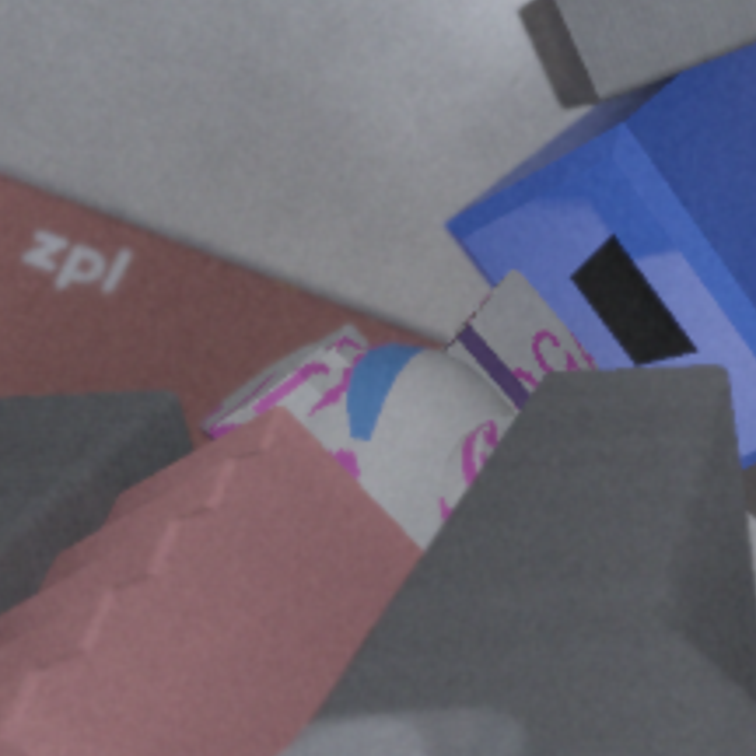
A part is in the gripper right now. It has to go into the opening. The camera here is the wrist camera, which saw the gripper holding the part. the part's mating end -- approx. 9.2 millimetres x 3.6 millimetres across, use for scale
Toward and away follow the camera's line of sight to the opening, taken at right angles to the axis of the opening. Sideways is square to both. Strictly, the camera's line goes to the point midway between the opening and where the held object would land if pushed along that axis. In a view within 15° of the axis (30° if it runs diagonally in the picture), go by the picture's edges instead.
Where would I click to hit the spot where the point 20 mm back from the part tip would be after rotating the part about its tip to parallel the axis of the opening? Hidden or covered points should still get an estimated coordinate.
[383, 497]
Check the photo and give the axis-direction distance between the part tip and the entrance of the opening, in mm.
9.4
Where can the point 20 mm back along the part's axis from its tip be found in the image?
[415, 514]
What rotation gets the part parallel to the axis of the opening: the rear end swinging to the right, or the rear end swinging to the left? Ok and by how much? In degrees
5° left
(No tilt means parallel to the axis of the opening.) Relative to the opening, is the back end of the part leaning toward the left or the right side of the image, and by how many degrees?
Toward the right side, 5 degrees
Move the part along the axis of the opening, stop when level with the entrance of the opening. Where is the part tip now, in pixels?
[592, 272]
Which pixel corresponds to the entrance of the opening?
[630, 308]
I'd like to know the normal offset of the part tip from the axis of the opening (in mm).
3.7
